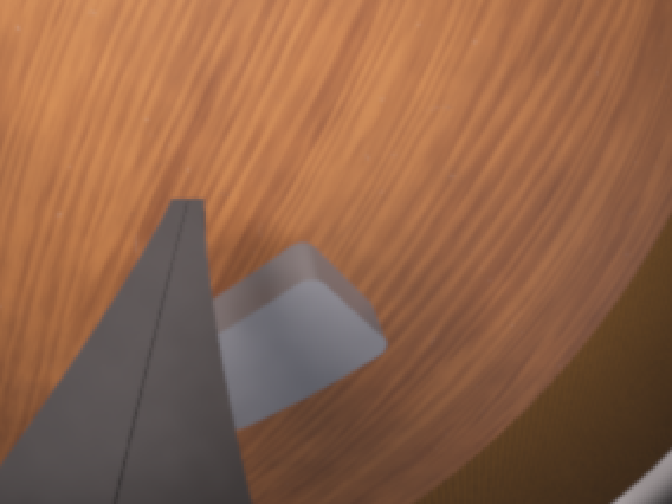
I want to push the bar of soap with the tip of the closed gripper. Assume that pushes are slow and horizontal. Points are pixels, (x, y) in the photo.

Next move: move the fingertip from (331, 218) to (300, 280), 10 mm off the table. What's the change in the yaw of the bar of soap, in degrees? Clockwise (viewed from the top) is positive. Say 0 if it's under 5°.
0
